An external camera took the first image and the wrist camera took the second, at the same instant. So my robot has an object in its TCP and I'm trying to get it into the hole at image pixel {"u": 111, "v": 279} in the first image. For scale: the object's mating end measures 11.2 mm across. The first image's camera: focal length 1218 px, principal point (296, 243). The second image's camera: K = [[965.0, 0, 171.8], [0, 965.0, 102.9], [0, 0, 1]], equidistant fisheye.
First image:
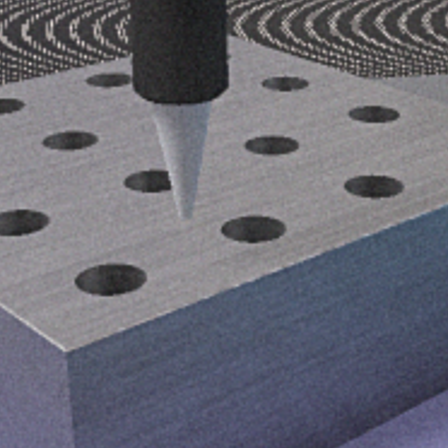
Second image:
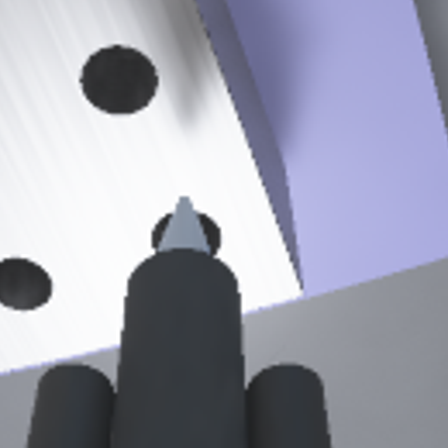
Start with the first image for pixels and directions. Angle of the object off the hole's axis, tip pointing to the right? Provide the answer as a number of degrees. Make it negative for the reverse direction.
0
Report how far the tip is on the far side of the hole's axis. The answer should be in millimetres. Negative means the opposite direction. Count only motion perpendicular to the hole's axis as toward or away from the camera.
+3.8
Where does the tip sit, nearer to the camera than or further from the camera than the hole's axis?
further
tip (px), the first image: (185, 217)
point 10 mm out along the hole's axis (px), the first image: (107, 228)
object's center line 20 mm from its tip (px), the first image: (181, 111)
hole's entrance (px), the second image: (186, 239)
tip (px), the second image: (185, 201)
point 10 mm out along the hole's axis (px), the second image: (185, 272)
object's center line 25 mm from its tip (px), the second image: (182, 296)
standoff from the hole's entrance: 9.7 mm
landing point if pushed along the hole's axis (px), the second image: (185, 170)
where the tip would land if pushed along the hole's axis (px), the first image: (187, 265)
